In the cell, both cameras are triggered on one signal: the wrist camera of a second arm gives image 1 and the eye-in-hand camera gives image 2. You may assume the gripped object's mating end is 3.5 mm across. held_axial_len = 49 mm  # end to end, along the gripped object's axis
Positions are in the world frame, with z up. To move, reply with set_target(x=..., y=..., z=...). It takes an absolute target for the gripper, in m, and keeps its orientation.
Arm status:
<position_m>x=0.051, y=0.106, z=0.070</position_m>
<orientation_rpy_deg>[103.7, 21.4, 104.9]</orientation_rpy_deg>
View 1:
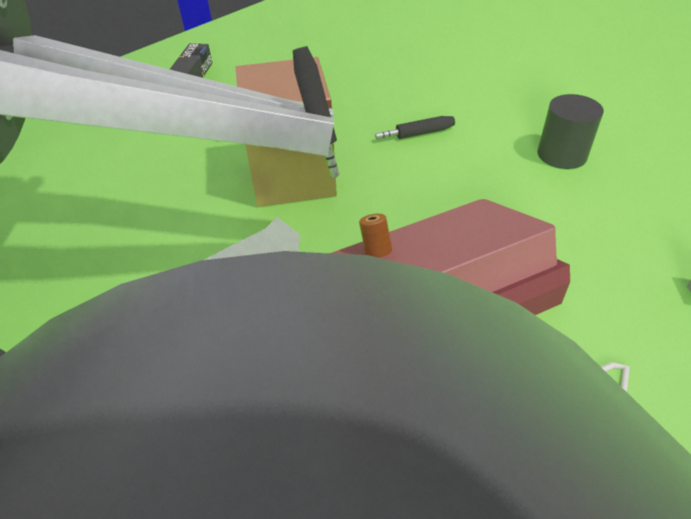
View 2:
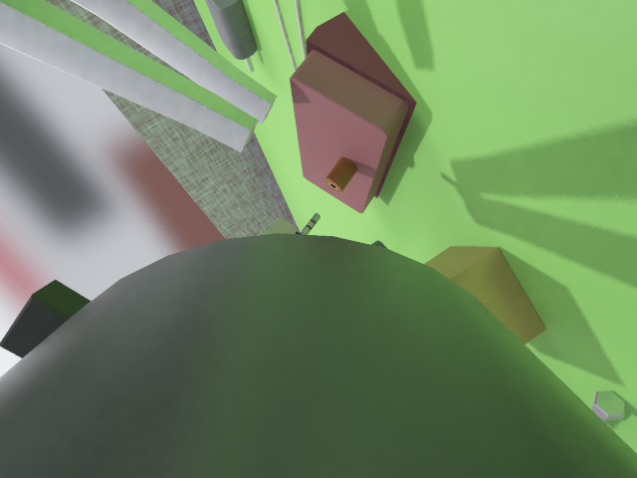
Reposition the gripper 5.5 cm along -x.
set_target(x=-0.004, y=0.106, z=0.070)
